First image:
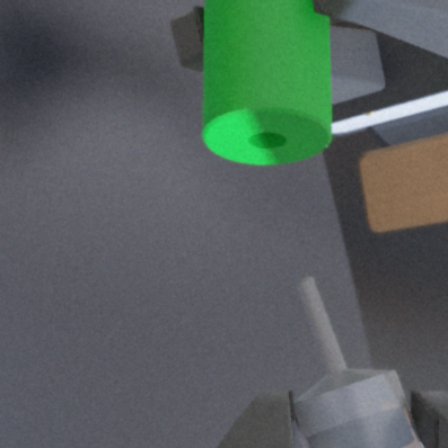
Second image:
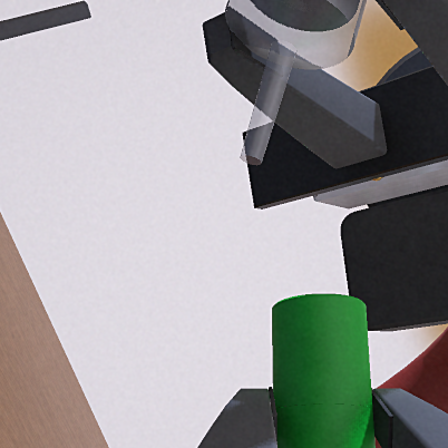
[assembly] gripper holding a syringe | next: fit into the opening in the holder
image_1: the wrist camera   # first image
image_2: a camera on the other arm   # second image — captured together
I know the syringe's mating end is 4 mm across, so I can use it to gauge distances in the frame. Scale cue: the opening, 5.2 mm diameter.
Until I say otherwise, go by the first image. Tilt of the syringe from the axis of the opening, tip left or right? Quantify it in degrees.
18° left
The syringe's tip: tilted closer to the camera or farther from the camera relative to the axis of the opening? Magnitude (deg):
1° farther
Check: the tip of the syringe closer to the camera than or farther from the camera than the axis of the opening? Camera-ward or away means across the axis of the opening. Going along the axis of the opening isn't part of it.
farther
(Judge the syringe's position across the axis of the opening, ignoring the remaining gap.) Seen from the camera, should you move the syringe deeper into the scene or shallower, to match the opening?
Shallower
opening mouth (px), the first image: (267, 140)
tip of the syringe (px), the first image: (304, 279)
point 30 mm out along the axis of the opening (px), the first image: (268, 363)
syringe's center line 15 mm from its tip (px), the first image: (331, 355)
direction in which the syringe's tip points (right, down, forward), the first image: [-0.31, -0.93, 0.21]
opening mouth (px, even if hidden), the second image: (318, 306)
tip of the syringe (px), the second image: (250, 160)
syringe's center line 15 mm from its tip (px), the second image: (278, 67)
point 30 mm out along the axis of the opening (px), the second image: (312, 165)
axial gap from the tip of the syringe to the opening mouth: 12 mm
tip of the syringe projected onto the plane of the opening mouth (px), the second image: (251, 241)
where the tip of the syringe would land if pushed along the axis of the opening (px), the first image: (303, 216)
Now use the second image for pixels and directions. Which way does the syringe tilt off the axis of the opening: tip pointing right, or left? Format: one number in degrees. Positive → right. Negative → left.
-16
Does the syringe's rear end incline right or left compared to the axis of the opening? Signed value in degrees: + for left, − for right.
-16
